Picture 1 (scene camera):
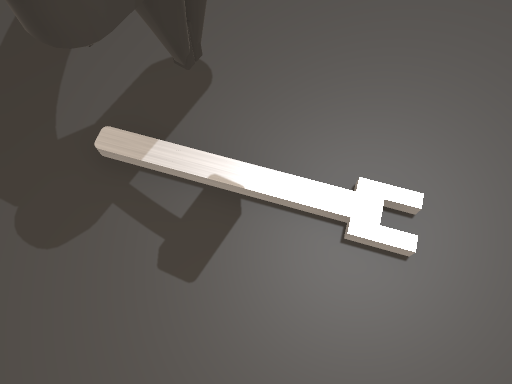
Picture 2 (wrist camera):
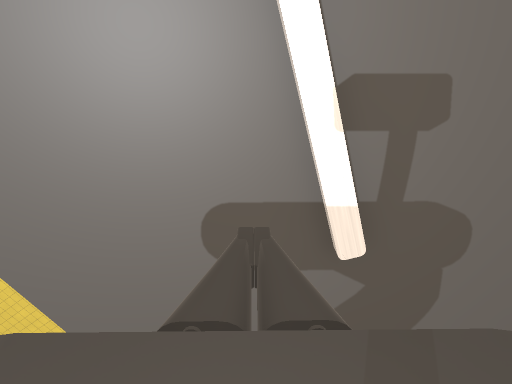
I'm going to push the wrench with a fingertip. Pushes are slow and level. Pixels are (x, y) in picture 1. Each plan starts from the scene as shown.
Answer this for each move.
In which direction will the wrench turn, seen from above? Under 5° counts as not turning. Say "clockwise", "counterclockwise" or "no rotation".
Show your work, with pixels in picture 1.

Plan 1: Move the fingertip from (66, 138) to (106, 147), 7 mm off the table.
Center of mass: (266, 184)
The line of the push goes through the center of mass.
That leaves almost no lever to turn it.
Answer: no rotation

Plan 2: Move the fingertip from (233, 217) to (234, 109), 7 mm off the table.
Center of mass: (266, 184)
Looking along the push, its line passes 23 mm left of the center of mass.
Pushing on the left turns it clockwise.
Answer: clockwise

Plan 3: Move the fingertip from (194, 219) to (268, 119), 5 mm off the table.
Center of mass: (266, 184)
Looking along the push, its line passes 27 mm left of the center of mass.
Pushing on the left turns it clockwise.
Answer: clockwise
